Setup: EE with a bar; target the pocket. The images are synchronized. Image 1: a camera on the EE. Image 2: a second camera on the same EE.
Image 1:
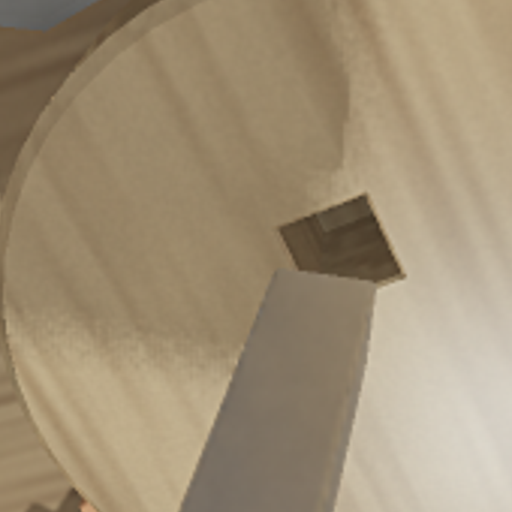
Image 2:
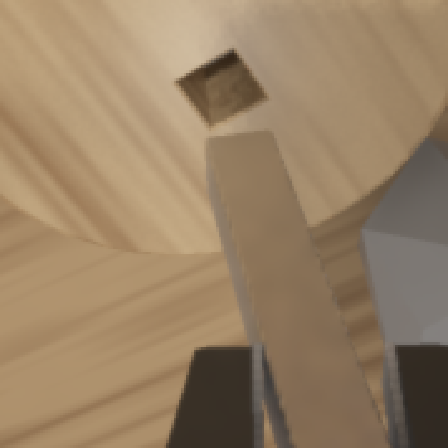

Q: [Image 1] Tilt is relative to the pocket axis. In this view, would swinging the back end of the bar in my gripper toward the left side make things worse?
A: Yes
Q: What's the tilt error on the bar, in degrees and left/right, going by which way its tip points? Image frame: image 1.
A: 6° right
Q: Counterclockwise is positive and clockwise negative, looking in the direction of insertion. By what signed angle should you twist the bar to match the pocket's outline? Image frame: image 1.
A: +29°
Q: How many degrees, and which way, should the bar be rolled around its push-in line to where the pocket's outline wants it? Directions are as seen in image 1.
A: 29° counterclockwise.
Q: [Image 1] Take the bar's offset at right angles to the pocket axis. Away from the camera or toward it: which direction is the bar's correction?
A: Away from the camera.
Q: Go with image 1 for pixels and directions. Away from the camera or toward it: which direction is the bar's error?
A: Toward the camera.
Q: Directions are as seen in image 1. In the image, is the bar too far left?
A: Yes
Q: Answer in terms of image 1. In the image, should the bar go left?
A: No
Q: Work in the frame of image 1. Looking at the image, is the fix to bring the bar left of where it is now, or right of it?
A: The fix is to bring it right.
